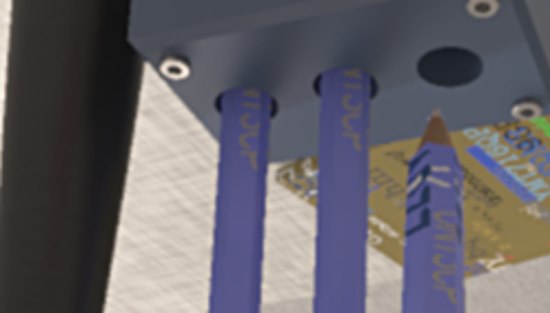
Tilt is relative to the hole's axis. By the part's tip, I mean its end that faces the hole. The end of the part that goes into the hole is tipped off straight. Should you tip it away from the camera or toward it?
toward

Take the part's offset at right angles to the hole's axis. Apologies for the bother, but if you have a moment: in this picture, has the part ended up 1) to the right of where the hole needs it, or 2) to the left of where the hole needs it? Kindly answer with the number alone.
2
